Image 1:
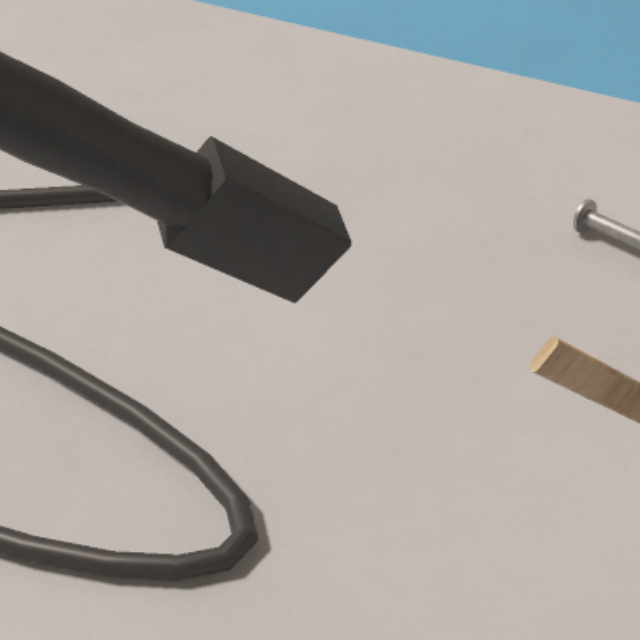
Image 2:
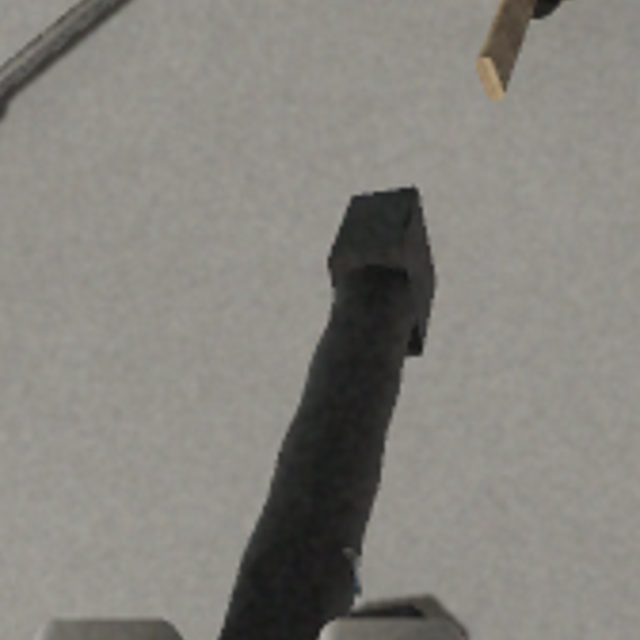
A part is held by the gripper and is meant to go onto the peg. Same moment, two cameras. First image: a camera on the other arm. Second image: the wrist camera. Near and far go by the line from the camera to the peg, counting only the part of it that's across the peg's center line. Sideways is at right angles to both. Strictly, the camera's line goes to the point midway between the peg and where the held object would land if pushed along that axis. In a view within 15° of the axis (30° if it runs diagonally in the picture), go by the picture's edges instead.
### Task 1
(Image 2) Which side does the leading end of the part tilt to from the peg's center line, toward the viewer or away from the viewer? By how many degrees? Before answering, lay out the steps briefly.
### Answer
If it were straight, the part would be seen about 26° from end-on
It's seen about 21° from end-on
Its tail end leans 26 - 21 = 5° toward the viewer, so its leading end points away from the viewer
Answer: away, 5°
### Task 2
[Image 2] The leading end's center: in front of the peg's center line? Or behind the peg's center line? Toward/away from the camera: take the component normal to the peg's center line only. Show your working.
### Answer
Image 2: leading end at (393, 240), peg at (490, 79)
Image 1: leading end at (317, 255), peg at (543, 354)
Let g be the gap along the axis, d the offset away from image 2's camera, and s the offset to the right in image 2
s ≈ -3.1 mm
In image 2 it looks 17.7 mm out along the axis: 0.33 g + 0.94 d + 0.02 s = 17.7
In image 1 it looks 27.5 mm out along the axis: 0.73 g + 0.59 d - 0.34 s = 27.5
Solving: g = 29.3 mm, d = 8.6 mm
Answer: behind
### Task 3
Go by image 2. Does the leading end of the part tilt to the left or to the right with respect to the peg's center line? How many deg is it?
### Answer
left, 3°
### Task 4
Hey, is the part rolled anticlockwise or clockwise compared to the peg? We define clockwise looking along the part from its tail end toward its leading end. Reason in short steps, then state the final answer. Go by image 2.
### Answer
Across its leading end, its midline runs from (359, 245) to (428, 235)
Matched to the peg, that would run from (361, 251) to (426, 228)
So it's rolled about 11° clockwise
Answer: clockwise
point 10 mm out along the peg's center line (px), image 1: (488, 326)
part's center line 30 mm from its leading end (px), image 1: (48, 124)
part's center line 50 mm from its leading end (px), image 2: (319, 504)
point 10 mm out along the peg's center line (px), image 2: (479, 109)
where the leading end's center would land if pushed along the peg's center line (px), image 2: (437, 136)
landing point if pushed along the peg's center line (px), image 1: (497, 344)
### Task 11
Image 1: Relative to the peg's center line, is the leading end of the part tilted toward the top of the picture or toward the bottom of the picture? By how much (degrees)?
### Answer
0°
